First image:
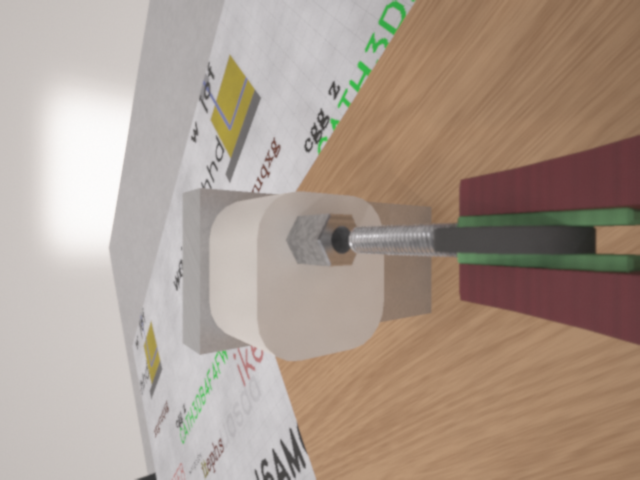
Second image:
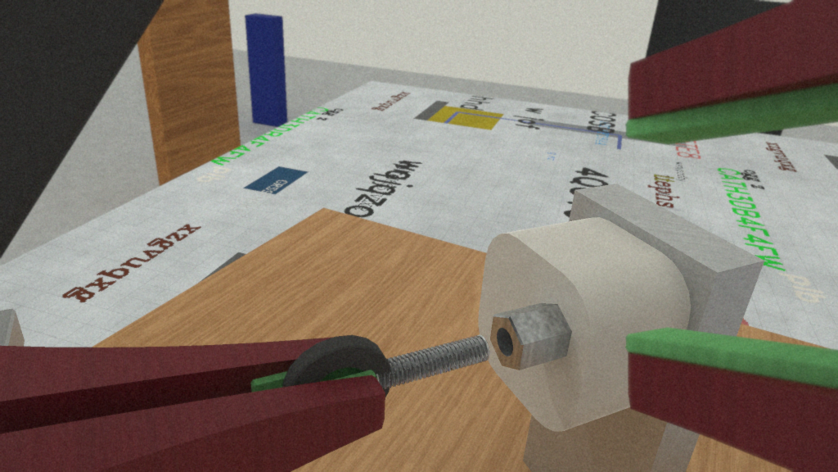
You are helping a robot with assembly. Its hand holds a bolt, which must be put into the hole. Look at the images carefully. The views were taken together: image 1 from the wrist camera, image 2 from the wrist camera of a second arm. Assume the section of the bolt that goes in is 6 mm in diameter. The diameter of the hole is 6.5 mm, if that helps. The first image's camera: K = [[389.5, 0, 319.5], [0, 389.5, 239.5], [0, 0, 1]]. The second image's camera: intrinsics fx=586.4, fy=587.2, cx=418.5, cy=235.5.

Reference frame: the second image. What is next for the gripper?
It's lined up and straight, so guide it straight in.
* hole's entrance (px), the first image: (342, 239)
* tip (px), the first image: (358, 240)
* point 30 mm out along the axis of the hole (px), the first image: (458, 239)
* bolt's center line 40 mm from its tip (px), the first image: (561, 240)
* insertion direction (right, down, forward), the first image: [-0.60, 0.00, 0.80]
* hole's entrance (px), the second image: (504, 342)
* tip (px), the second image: (483, 347)
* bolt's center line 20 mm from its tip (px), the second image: (398, 370)
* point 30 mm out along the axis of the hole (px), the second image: (378, 375)
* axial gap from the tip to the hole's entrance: 5.6 mm
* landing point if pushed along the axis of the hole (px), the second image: (504, 342)
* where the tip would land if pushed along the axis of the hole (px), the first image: (342, 240)
